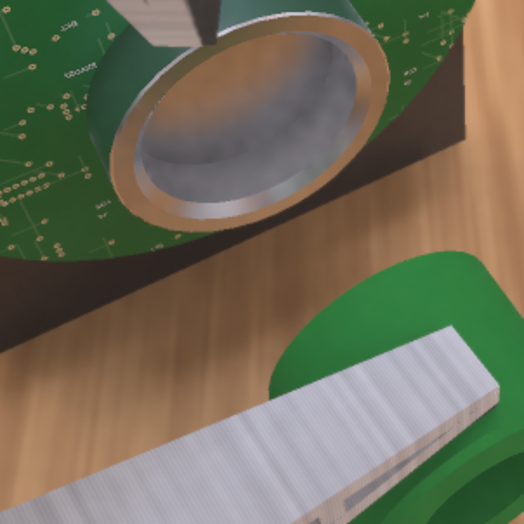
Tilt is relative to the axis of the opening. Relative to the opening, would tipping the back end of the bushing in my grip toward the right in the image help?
No

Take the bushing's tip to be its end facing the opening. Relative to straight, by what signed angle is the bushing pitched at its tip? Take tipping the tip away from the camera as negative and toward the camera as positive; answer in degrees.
+2°

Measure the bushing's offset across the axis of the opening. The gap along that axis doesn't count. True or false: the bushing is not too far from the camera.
False

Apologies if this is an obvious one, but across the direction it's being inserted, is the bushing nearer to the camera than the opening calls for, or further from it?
further

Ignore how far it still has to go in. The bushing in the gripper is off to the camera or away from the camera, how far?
Away from the camera, 8.4 mm.
